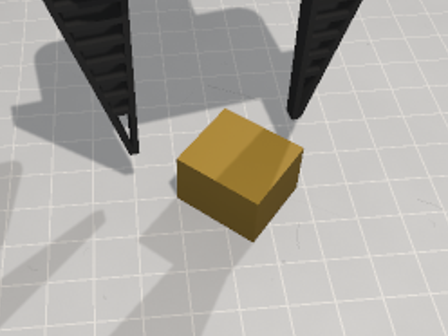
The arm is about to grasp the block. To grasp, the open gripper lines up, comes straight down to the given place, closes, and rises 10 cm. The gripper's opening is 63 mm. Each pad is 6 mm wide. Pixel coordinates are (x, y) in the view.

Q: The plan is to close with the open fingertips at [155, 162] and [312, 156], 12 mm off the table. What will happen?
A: It slips out as the fingers close.
